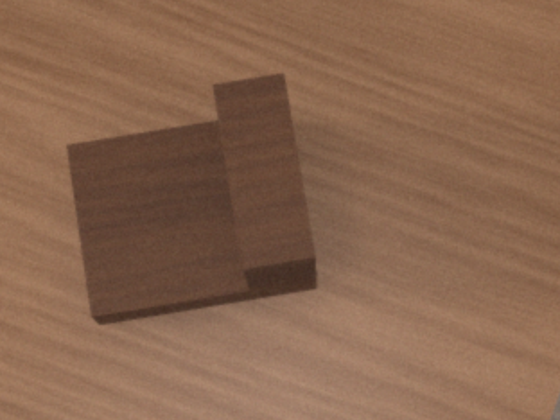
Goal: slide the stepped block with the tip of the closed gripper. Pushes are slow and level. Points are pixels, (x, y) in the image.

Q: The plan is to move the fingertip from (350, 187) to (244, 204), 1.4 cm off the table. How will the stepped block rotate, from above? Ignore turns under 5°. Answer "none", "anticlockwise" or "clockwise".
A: none
